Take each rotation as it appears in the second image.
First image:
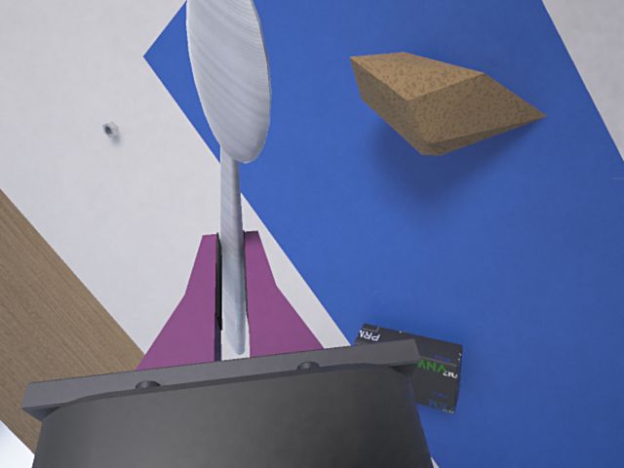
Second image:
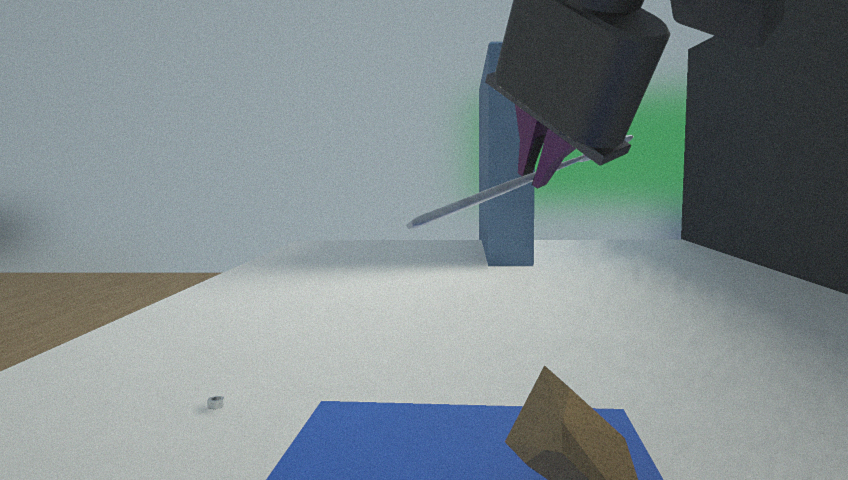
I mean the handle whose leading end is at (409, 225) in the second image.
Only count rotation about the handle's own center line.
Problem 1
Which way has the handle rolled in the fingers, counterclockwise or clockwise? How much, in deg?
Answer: clockwise, 31°
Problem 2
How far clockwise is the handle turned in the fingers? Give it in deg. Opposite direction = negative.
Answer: 31
